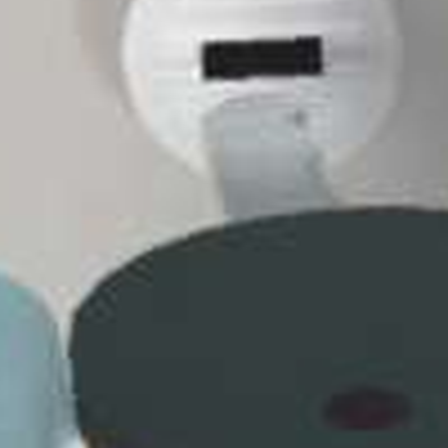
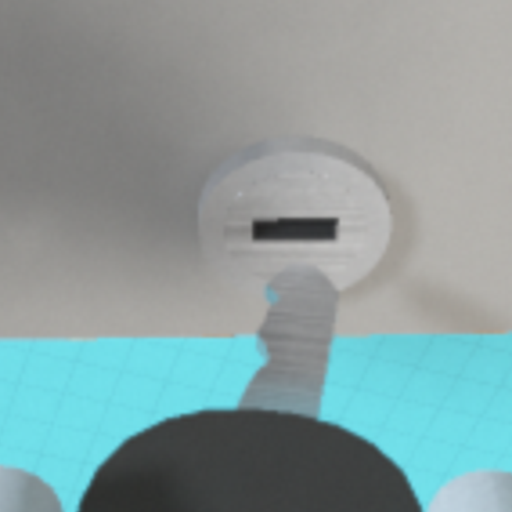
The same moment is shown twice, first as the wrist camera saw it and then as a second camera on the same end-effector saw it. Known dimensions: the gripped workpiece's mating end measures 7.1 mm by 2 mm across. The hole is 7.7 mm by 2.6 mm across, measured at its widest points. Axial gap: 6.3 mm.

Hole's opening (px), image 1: [261, 58]

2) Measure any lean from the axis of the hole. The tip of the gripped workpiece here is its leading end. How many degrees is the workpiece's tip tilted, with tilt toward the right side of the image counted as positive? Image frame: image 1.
-10°

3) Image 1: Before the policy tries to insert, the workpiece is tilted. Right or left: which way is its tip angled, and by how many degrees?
Left, 10 degrees
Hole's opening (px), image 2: [295, 229]
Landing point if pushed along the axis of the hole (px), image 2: [299, 225]
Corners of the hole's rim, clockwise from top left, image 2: [252, 218], [338, 217], [337, 240], [252, 241]

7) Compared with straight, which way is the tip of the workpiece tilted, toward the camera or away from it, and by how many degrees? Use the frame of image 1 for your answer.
Away from the camera, 3°

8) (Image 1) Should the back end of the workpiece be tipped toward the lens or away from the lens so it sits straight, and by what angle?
Away from the lens, 3°
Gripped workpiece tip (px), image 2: [303, 272]
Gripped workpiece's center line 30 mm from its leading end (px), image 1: [335, 342]
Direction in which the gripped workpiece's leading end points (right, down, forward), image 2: [0.12, -0.70, 0.70]
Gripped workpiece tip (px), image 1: [251, 107]
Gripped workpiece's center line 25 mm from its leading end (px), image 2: [260, 488]
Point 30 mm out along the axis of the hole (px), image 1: [238, 291]
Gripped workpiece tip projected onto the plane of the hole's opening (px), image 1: [255, 65]
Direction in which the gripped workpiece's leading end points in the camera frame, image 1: [-0.13, -0.58, 0.81]
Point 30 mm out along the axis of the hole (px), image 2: [313, 478]

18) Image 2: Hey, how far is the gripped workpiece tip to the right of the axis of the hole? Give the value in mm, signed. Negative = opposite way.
0

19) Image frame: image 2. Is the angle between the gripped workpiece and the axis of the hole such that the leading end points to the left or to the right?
Right

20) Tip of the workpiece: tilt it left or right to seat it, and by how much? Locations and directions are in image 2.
Left by 11°
